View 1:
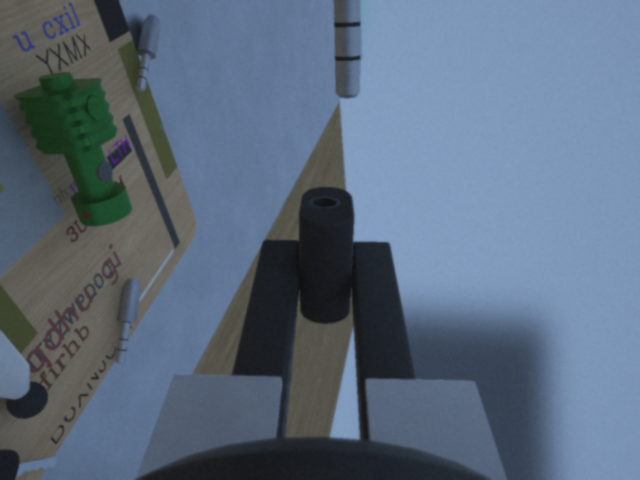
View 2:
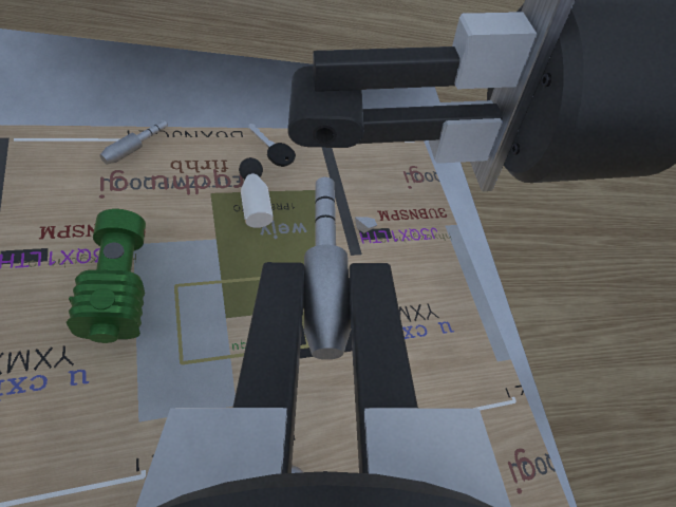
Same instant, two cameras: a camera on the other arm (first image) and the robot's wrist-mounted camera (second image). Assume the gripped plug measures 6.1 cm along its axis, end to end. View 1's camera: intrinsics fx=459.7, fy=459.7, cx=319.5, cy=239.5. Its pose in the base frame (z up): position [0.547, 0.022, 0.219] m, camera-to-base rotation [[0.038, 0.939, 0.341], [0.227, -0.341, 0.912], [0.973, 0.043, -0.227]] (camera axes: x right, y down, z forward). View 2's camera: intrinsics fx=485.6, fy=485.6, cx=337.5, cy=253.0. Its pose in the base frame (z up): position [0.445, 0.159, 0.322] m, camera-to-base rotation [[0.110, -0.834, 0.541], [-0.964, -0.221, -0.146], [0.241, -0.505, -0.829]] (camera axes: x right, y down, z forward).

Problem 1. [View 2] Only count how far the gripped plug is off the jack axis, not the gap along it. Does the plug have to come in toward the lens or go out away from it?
out
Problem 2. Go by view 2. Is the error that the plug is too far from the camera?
No
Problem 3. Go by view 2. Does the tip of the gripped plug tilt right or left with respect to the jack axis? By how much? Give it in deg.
1.3 deg left
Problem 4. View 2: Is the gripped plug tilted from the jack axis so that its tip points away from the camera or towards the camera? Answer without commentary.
towards
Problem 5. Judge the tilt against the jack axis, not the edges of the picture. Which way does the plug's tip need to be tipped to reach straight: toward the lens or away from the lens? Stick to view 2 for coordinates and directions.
Away from the lens, by 2.6°.
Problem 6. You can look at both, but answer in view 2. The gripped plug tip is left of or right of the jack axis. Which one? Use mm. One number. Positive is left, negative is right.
-0.3
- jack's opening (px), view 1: (324, 202)
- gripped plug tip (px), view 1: (347, 96)
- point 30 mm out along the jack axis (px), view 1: (326, 94)
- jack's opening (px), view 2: (324, 134)
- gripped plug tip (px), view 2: (324, 181)
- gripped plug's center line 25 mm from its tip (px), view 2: (325, 242)
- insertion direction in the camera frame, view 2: [-0.01, -0.81, 0.58]
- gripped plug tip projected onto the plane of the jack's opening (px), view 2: (325, 123)
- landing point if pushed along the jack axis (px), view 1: (343, 203)
